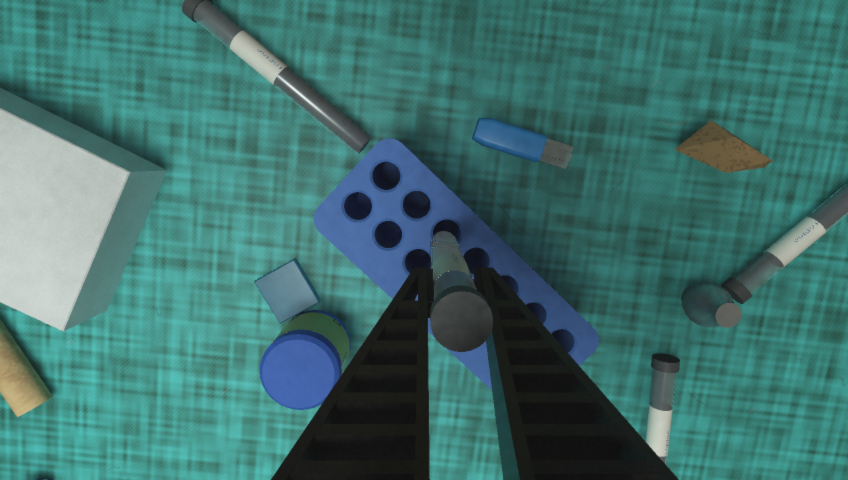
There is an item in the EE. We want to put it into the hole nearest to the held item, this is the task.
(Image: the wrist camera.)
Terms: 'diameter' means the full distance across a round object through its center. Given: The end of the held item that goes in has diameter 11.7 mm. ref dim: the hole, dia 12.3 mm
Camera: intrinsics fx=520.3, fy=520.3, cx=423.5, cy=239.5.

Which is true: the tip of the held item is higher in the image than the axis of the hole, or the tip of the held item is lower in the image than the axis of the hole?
lower
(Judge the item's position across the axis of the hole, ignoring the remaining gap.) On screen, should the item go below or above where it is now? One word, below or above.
above
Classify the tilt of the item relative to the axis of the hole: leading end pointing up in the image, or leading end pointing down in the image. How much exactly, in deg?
0°
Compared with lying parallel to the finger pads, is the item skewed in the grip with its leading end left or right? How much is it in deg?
0°
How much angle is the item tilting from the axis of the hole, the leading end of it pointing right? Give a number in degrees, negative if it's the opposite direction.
0
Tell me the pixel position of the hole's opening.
(446, 233)
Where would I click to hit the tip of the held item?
(443, 244)
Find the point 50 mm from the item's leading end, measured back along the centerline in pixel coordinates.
(449, 268)
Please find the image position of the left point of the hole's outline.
(432, 233)
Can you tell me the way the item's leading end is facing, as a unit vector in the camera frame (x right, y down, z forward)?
[0.00, -0.15, 0.99]
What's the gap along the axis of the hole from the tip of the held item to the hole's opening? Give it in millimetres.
Unclear when looking along the axis: roughly 0 to 18 mm. A side view would settle it.
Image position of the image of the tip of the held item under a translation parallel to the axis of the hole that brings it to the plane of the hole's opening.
(442, 241)
